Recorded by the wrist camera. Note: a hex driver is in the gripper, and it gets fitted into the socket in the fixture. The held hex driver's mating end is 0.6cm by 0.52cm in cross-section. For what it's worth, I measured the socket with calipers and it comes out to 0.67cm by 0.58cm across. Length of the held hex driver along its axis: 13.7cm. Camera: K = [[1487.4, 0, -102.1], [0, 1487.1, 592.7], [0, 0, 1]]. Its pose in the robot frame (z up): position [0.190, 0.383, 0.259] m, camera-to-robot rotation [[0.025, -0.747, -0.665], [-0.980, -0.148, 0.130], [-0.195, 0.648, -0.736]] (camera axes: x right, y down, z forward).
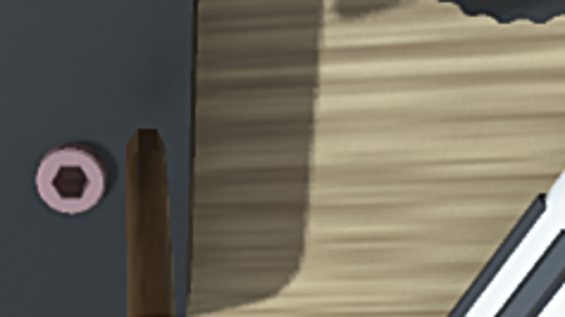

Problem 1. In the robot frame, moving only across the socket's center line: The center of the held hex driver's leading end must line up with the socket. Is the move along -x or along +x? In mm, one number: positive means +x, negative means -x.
-11.8
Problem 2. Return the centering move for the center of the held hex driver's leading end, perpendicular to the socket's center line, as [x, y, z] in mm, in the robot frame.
[-11.8, 11.5, 0.0]
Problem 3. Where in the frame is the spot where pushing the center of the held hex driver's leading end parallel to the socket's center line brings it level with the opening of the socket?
(149,122)
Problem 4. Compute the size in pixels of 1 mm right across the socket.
6.0
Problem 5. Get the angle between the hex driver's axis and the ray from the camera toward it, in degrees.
19.9°
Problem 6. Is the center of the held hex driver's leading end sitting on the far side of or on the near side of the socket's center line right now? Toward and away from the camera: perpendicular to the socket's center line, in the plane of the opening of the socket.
near side
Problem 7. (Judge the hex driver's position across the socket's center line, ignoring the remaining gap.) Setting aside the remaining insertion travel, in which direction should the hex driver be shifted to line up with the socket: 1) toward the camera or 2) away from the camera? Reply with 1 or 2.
2
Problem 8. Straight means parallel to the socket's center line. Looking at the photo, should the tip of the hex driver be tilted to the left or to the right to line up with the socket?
To the right.
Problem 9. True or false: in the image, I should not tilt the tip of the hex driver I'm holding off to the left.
True
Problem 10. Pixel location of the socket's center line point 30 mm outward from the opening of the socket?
(49,270)
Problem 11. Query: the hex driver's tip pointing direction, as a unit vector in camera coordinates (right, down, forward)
[0.12, -0.59, 0.80]
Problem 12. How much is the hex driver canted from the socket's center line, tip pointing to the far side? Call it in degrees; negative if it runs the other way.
5.0
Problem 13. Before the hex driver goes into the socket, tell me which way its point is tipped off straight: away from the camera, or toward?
Away
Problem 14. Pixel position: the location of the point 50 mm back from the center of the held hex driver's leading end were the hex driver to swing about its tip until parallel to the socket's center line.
(118,305)
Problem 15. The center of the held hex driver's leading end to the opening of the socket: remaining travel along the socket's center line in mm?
8.3 mm
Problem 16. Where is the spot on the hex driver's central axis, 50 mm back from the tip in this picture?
(150,280)
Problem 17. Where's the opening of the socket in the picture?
(70,182)
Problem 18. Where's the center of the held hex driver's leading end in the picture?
(145,144)
